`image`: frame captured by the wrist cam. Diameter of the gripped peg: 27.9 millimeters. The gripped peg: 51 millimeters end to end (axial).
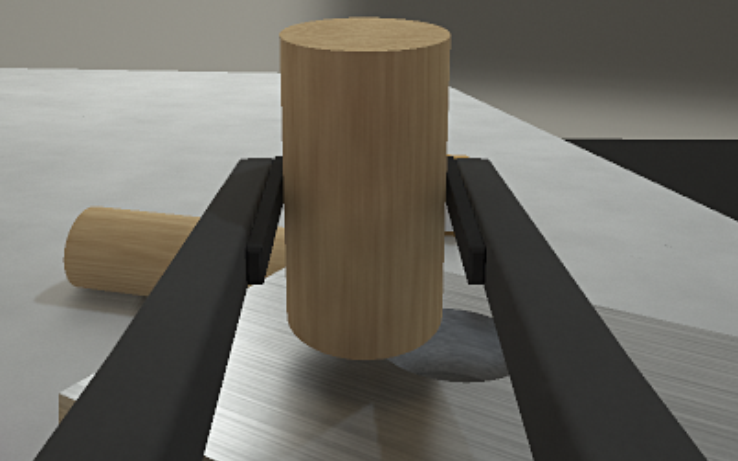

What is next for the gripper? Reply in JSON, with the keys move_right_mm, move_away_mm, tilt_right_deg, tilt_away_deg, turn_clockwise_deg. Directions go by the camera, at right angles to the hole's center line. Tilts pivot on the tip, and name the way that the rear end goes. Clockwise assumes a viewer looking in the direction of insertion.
{"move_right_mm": 16.0, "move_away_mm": 3.1, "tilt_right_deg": 1, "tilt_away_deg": 9, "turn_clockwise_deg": 0}
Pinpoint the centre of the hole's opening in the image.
[451, 341]
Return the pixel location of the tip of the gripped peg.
[364, 310]
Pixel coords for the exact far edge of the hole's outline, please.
[448, 308]
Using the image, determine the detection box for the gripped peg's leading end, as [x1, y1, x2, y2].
[286, 269, 442, 359]
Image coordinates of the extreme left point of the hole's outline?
[375, 335]
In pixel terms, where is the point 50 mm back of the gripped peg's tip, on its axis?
[364, 38]
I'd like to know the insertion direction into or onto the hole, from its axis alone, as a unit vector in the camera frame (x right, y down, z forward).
[-0.03, 1.00, 0.08]
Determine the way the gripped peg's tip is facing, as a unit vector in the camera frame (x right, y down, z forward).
[0.00, 0.97, 0.23]
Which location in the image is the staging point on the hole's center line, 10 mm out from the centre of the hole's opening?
[453, 288]
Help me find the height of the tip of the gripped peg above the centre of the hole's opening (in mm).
6.1 mm
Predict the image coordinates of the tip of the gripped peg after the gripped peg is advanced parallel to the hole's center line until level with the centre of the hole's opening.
[363, 342]
